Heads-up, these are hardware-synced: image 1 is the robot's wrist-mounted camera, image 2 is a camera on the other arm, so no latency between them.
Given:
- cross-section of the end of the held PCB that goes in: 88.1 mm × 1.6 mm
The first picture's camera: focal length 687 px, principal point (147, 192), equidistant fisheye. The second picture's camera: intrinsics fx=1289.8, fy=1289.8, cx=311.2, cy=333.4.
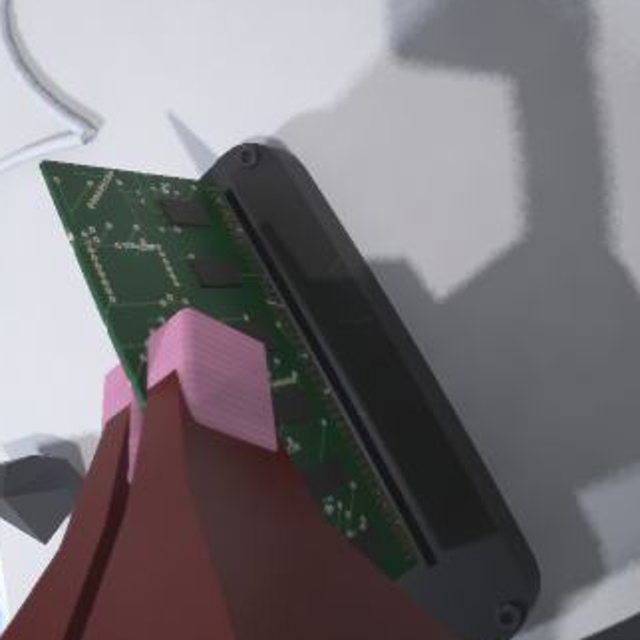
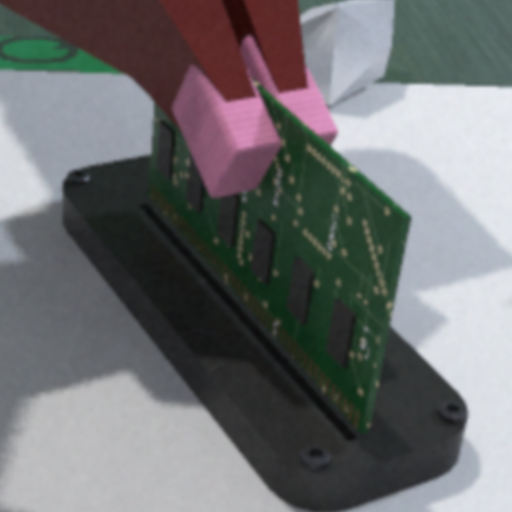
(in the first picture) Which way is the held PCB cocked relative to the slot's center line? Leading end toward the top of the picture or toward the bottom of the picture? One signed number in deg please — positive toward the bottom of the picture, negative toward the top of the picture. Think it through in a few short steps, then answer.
Leading end at (310, 360)
30 mm back along its center line: (206, 381)
If it were straight, that would be at (210, 379)
The difference has a component of 0.8 px toward the bottom of the picture
At about 6.23 px/mm, that's 0.8 / 6.23 = 0.1 mm
Its rear end leans asin(0.1 / 30) = 0° that way
Answer: 0
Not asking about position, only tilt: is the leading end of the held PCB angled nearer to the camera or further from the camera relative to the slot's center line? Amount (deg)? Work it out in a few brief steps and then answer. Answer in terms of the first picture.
Leading end at (310, 360)
30 mm back along its center line: (206, 381)
If it were straight, that would be at (210, 379)
The difference has a component of 4.3 px further from the camera
At about 4.78 px/mm, that's 4.3 / 4.78 = 0.9 mm
Its rear end leans asin(0.9 / 30) = 2° that way, so its leading end points nearer to the camera
Answer: Nearer, 2°
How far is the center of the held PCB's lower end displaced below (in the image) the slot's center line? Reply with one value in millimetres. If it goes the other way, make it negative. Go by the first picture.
-1.8
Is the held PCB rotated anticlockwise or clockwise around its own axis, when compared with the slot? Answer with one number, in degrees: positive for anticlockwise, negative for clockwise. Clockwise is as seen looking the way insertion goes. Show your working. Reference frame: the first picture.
Across its leading end, its midline runs from (216, 192) to (411, 552)
Matched to the slot, that would run from (216, 192) to (411, 552)
So it's rolled about 0°
Answer: 0
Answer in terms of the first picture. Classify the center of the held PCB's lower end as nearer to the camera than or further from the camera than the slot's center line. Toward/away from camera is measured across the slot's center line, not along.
Further
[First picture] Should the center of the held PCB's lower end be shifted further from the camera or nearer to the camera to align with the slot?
Nearer
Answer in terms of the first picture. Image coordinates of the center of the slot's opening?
(326, 366)
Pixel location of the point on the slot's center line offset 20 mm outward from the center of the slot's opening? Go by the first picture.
(268, 379)
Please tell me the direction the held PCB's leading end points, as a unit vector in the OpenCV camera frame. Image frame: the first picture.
[0.73, 0.08, 0.68]
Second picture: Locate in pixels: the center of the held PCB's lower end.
(246, 301)
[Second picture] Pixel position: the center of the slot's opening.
(235, 308)
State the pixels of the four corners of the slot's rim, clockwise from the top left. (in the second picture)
(140, 208), (149, 206), (353, 433), (343, 437)
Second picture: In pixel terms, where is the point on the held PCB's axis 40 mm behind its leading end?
(267, 121)
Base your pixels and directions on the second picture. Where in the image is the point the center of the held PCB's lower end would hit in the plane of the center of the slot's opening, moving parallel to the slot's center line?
(244, 313)
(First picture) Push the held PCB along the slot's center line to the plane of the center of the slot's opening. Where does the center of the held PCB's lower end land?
(318, 359)
